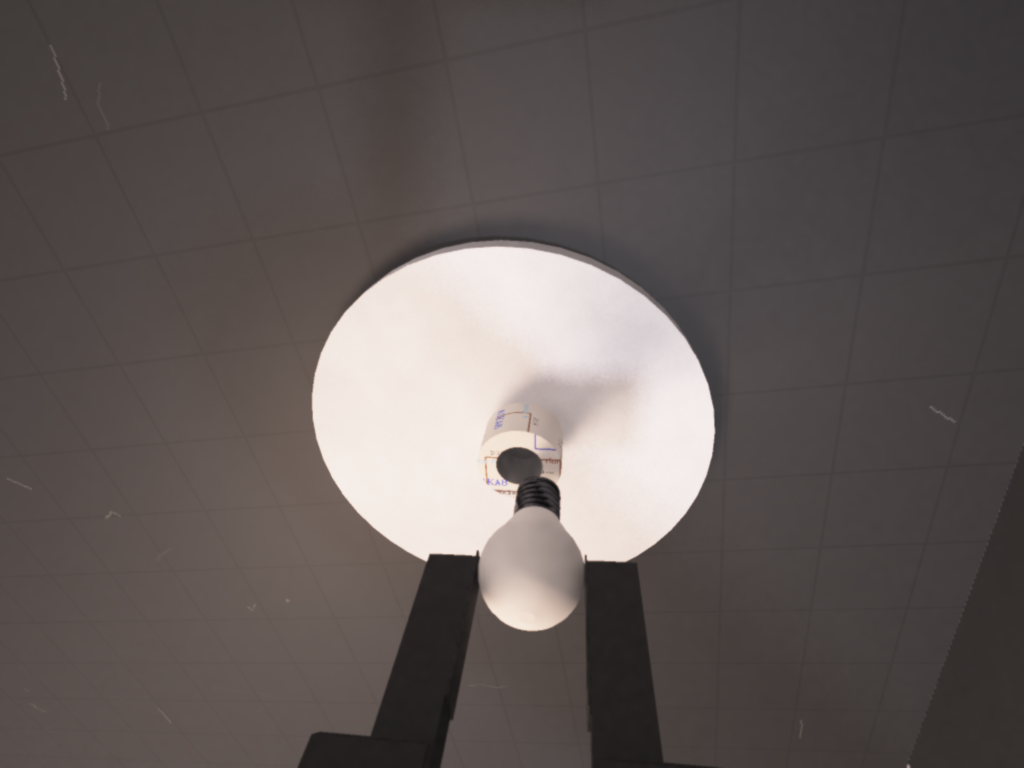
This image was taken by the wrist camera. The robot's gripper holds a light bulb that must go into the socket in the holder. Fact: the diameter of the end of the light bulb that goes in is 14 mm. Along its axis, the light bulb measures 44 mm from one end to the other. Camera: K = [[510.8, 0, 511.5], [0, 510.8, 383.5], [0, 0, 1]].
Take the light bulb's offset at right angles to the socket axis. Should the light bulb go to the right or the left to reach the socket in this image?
The left
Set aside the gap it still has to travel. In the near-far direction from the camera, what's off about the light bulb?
It's too far from the camera.
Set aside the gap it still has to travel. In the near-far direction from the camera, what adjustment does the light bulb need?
Move it nearer the camera.
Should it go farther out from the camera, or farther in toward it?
Farther in toward the camera, 2.8 mm.
